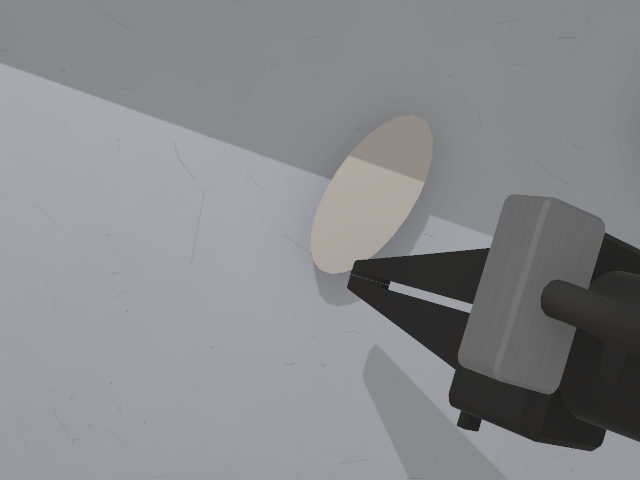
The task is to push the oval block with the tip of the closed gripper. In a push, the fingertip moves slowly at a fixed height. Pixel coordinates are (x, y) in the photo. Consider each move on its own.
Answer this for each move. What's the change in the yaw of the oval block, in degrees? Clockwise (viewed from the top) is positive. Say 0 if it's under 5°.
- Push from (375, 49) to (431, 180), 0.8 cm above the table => 42
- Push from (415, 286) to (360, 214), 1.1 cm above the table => 13
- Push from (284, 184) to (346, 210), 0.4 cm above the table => -20
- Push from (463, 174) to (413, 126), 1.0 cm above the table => -16
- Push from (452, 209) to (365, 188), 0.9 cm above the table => -16
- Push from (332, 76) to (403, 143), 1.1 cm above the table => 24
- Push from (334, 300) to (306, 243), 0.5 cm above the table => 22
